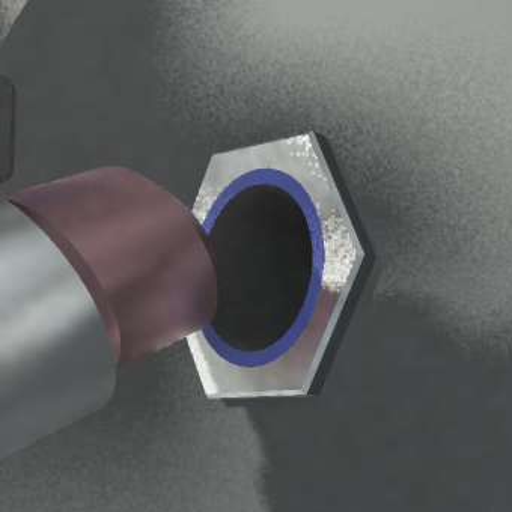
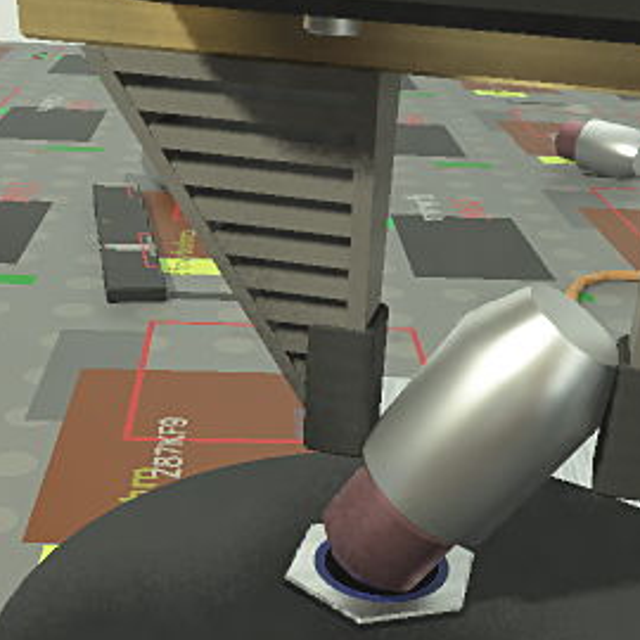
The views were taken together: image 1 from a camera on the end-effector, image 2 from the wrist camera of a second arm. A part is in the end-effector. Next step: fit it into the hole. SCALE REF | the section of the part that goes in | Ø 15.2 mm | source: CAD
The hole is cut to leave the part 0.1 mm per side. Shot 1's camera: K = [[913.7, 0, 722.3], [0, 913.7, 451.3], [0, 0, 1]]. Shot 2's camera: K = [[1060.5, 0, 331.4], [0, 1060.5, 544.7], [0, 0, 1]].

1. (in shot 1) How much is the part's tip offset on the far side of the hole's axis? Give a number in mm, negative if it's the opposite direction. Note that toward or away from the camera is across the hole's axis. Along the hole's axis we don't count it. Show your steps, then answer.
Shot 1: tip at [171, 244], hole at [254, 268]
Shot 2: tip at [362, 555], hole at [381, 563]
Let g be the gap along the axis, d the offset away from shot 1's camera, and s the offset downward in shot 1
s ≈ -0.4 mm
In shot 1 it looks 6.8 mm out along the axis: 0.82 g + 0.58 d = 6.8
In shot 2 it looks 0.8 mm out along the axis: 0.84 g - 0.51 d - 0.21 s = 0.8
Solving: g = 4.3 mm, d = 5.7 mm
=> 5.7
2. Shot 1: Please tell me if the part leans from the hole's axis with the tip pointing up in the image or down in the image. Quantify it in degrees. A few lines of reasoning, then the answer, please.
Tip at [171, 244]
10 mm back along its center line: [66, 284]
If it were straight, that would be at [49, 215]
The difference has a component of 63.4 px down in the image
At about 12.36 px/mm, that's 63.4 / 12.36 = 5.1 mm
Its rear end leans asin(5.1 / 10) = 31° that way, so its tip points up in the image
=> up, 31°
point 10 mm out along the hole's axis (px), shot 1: [144, 242]
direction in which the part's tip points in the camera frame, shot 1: [0.40, -0.50, 0.77]
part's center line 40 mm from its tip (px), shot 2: [574, 325]
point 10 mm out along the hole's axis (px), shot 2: [387, 498]
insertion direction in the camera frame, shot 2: [-0.05, 0.84, 0.54]
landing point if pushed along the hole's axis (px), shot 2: [360, 582]
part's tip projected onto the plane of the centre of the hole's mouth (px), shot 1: [217, 254]
